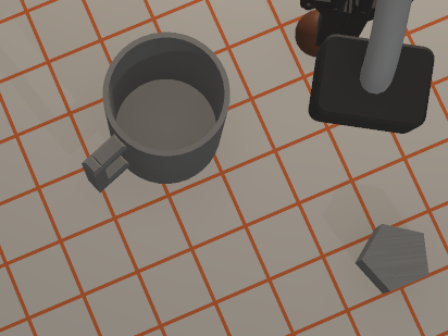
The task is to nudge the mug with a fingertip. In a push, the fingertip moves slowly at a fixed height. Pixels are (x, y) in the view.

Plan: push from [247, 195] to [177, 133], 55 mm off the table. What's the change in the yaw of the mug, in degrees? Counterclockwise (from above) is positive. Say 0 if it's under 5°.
0
